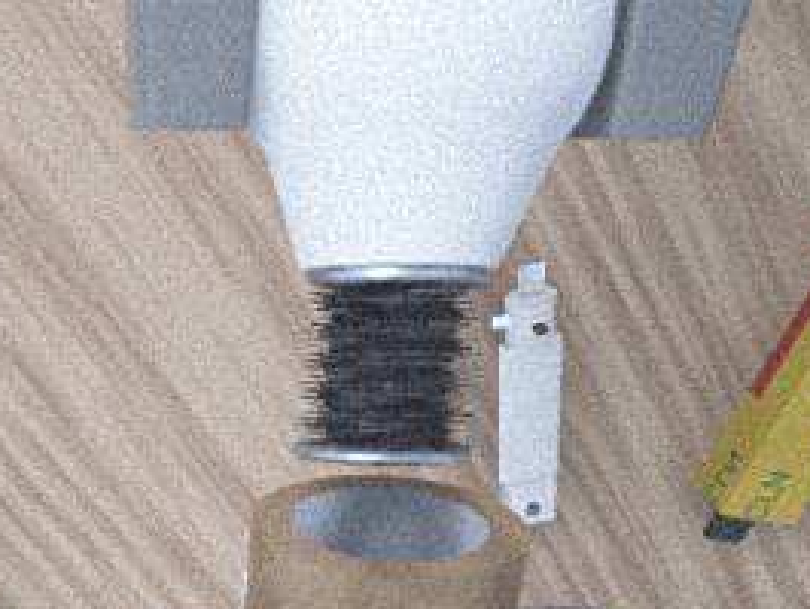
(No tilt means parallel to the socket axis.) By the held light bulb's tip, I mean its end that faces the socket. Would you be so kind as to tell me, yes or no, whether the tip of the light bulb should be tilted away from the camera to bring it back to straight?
Yes

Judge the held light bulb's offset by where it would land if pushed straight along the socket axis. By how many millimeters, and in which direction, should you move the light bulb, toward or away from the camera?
5.1 mm toward the camera

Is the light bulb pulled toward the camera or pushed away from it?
pushed

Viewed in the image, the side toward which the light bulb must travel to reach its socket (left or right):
Right

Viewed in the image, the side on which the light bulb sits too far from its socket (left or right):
Left

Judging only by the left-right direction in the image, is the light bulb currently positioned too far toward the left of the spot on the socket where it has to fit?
Yes

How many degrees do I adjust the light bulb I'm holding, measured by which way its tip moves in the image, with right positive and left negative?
-2.5°
